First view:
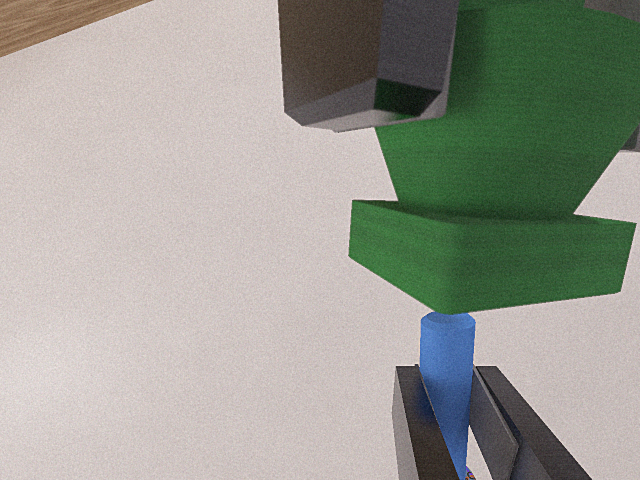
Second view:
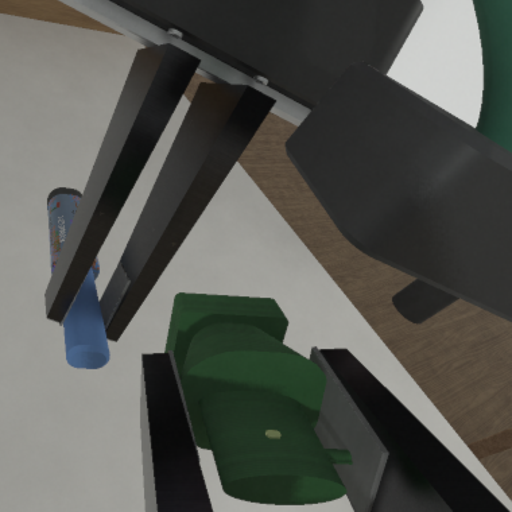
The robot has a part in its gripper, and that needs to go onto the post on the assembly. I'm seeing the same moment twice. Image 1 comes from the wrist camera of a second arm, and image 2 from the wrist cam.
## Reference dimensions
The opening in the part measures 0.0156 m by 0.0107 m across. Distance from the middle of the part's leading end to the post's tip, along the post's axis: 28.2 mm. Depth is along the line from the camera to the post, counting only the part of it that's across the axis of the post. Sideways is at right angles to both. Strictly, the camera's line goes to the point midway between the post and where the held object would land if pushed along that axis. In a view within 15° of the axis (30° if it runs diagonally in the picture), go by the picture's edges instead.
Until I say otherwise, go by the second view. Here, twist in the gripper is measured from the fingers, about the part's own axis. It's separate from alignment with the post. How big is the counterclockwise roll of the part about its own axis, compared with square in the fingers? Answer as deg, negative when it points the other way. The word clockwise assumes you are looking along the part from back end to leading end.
-6

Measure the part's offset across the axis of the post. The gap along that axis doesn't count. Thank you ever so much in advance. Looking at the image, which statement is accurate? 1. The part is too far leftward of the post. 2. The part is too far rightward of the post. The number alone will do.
2

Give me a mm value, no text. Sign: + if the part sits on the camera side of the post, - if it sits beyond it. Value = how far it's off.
23

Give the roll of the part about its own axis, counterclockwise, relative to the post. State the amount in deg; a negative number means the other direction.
6

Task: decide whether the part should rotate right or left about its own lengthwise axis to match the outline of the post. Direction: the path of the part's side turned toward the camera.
right

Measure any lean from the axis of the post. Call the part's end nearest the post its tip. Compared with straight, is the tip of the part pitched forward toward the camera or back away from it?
The tip is pitched back away from the camera.

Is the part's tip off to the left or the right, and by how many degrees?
The right, 5°

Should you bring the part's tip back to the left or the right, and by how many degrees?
The left, 5°
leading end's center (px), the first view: (469, 272)
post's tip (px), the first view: (448, 315)
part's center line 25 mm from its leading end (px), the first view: (499, 61)
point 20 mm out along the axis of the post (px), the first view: (451, 244)
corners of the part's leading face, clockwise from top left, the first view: (344, 255), (483, 249), (626, 293), (441, 318)
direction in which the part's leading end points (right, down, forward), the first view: [-0.06, 0.98, 0.20]
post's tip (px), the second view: (88, 360)
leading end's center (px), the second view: (218, 328)
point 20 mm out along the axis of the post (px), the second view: (95, 409)
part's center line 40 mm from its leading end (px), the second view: (280, 479)
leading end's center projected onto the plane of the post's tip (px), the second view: (185, 269)
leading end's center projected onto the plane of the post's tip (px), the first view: (458, 453)
